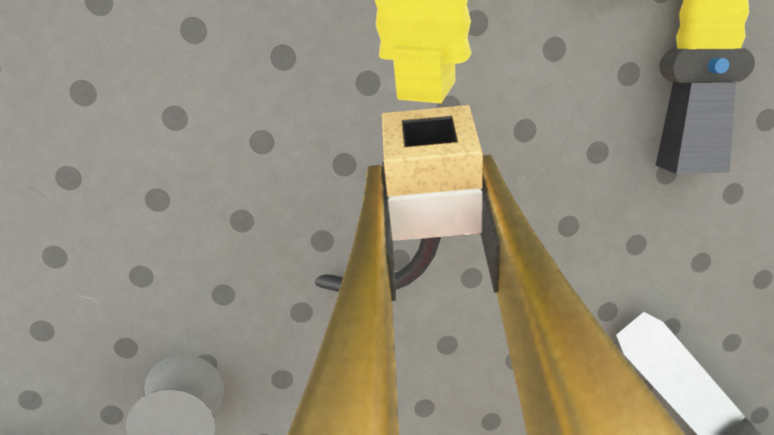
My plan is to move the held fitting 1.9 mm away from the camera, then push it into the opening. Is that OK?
No. That move goes the wrong way. Roll the held fitting 23 degrees counterclockwise, as seen from its tail end. Move the held fitting 1.9 mm towards the camera. Then slide it straight in.
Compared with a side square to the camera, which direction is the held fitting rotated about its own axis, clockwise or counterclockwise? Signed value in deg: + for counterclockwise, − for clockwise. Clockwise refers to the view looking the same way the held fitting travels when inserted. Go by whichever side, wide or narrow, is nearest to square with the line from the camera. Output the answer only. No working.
-20
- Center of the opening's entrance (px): x=428, y=131
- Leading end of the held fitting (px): x=426, y=91
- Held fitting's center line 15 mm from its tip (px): x=422, y=25
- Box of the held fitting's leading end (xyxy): [398, 80, 454, 103]
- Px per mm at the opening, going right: 4.4
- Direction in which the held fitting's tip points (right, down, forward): [0.10, 0.79, 0.60]
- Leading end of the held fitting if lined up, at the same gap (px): x=427, y=95
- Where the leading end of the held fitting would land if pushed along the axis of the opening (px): x=428, y=126
